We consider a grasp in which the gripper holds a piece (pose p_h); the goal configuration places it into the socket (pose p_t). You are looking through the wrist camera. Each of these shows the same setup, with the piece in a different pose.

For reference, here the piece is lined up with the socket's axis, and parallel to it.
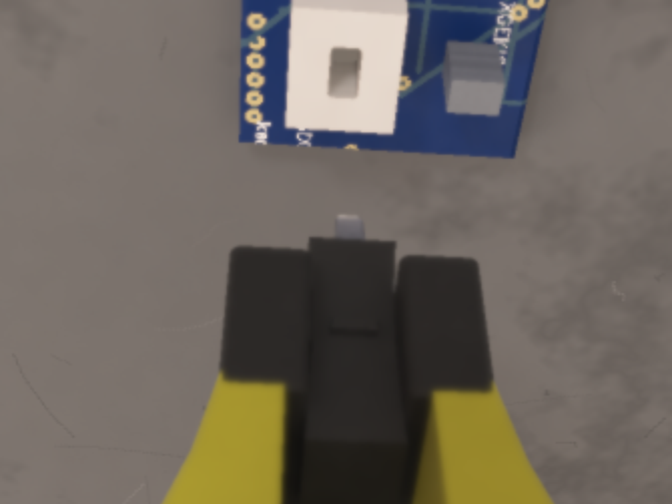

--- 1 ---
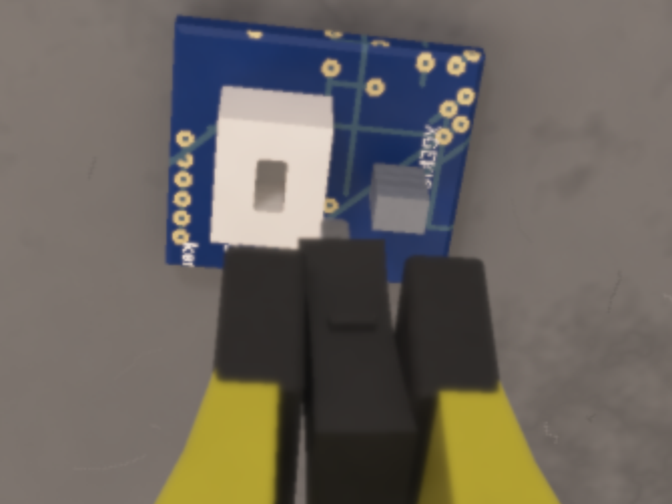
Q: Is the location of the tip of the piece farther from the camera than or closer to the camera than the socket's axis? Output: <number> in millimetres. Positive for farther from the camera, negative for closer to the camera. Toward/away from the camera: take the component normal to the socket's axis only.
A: -6
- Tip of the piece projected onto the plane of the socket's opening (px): [327, 139]

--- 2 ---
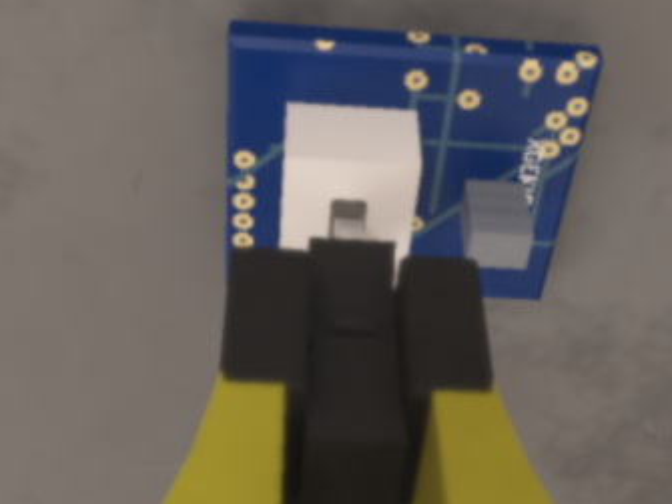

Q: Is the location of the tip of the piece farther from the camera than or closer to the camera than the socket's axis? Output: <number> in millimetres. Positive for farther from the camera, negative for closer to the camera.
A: 0
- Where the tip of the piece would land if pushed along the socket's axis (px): [346, 228]

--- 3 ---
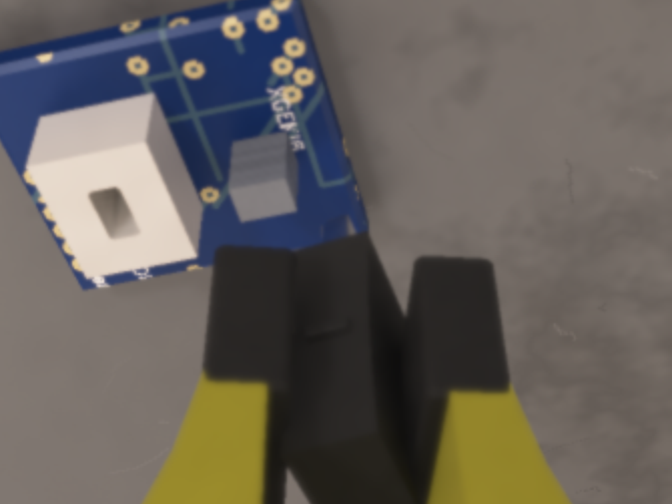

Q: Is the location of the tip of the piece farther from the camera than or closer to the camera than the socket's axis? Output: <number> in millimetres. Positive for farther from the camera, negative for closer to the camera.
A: -8
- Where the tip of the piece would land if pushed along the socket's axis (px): [343, 170]

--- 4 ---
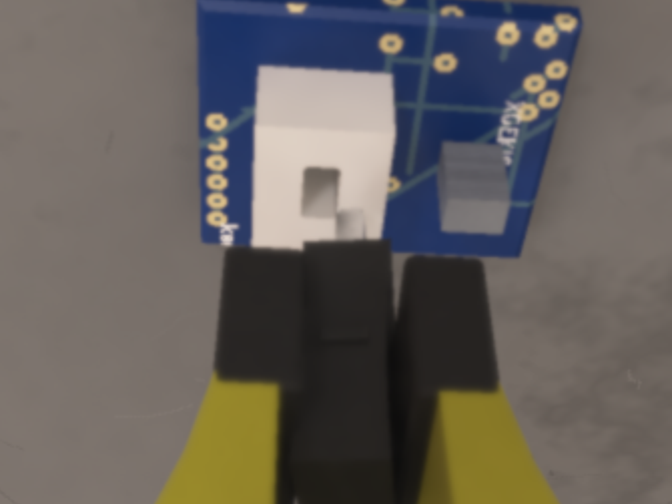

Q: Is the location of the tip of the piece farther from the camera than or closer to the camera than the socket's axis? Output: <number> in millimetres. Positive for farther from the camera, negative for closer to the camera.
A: 2
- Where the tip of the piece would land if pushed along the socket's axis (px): [352, 211]

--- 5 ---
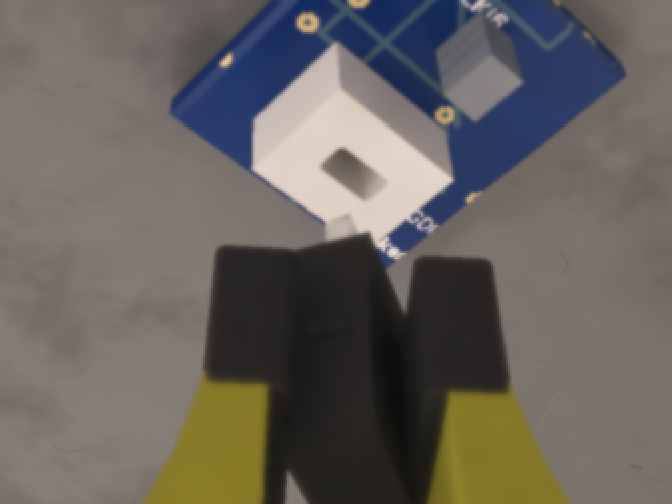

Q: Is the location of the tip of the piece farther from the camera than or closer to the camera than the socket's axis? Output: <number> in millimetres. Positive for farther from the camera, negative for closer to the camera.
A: 2
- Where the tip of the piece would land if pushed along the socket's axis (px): [344, 188]
